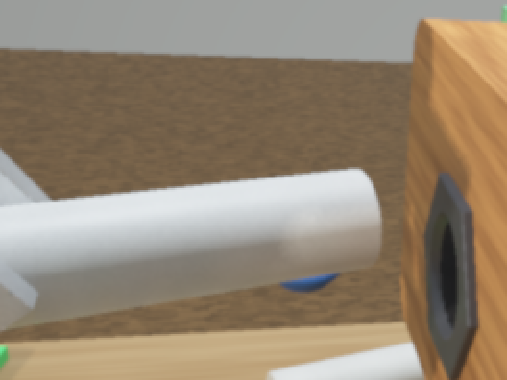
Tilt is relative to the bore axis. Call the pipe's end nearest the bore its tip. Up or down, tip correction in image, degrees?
Down 6.6°
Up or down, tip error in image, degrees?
Up 6.6°
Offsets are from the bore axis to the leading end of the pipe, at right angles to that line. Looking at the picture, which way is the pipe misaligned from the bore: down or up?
Up
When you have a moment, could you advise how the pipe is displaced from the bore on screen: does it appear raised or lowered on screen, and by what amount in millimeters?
Raised, 12.9 mm
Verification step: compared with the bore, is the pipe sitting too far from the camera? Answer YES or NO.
NO
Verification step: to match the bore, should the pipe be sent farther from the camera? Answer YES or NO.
YES
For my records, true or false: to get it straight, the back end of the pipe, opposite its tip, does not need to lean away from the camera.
False
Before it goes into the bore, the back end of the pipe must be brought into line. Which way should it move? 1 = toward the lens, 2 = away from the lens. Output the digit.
2
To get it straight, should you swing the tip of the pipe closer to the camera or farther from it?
closer
